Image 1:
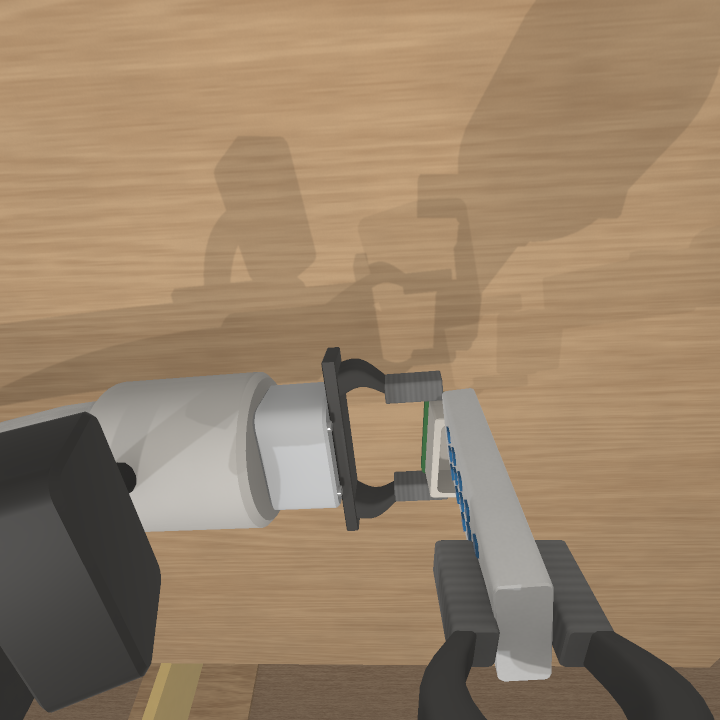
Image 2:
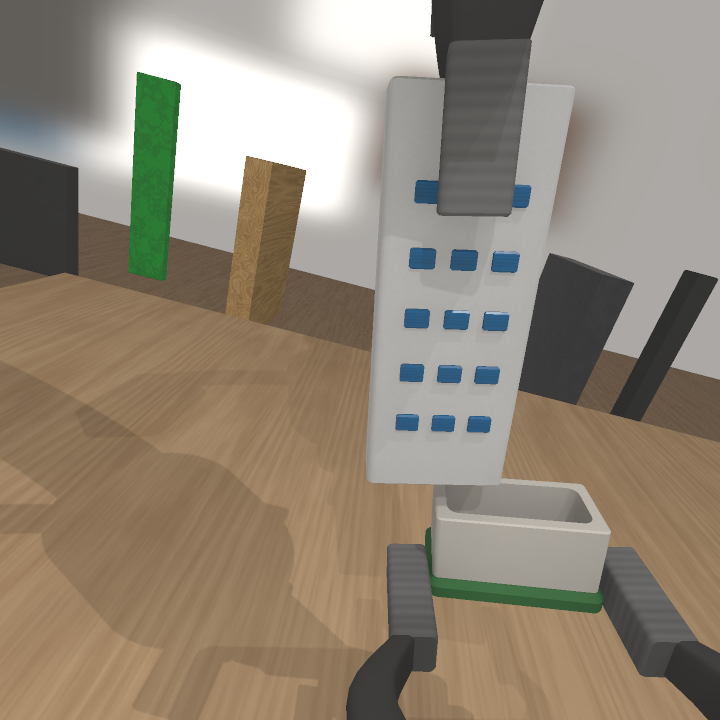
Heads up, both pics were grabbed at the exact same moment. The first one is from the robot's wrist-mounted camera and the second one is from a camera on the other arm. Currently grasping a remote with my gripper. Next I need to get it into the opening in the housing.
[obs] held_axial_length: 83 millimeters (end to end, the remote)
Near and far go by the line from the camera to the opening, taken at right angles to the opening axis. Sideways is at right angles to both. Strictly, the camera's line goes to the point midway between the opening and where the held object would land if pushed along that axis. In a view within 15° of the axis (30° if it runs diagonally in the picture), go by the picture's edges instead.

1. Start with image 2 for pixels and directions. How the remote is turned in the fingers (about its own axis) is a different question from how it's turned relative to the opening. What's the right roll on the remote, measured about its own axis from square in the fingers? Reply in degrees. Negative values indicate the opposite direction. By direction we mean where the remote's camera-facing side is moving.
8.9

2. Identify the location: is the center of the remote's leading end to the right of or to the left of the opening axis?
Left

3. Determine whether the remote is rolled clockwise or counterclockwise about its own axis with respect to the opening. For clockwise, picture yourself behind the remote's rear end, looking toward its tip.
Counterclockwise

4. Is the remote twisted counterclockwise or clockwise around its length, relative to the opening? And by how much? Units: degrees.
Counterclockwise, 8.9°

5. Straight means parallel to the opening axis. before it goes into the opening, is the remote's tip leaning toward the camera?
no

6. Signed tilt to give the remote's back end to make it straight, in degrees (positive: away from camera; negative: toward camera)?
+1.5°

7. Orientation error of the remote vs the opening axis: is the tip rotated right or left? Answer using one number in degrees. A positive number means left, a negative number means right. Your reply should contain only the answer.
3.2
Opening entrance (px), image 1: (455, 460)
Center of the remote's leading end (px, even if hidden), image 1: (460, 425)
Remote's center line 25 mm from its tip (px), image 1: (473, 466)
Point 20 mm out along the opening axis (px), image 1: (465, 490)
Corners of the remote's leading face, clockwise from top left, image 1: (442, 391), (473, 388), (477, 456), (449, 459)
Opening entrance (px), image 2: (514, 499)
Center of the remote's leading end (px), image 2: (430, 470)
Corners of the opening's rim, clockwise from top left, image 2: (444, 479), (576, 488), (596, 524), (447, 512)
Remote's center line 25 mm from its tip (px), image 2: (441, 379)
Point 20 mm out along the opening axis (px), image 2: (523, 429)
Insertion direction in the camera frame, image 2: [0.00, 0.95, 0.32]
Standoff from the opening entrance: 7.5 mm
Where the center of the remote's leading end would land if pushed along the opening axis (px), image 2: (428, 495)
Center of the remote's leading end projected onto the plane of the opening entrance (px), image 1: (456, 415)

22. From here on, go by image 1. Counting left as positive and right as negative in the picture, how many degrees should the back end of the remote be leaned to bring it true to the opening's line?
-2.9°

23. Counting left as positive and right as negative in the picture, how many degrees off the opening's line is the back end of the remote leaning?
2.9°
